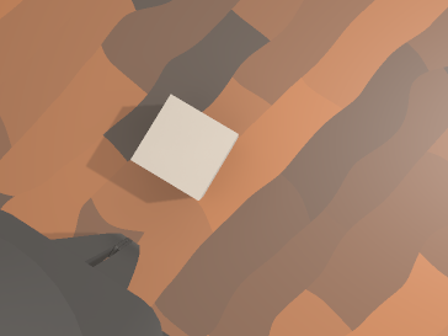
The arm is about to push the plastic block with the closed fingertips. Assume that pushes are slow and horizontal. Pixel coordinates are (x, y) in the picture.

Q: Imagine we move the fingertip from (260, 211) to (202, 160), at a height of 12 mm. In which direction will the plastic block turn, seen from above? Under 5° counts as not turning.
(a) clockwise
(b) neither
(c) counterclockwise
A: b
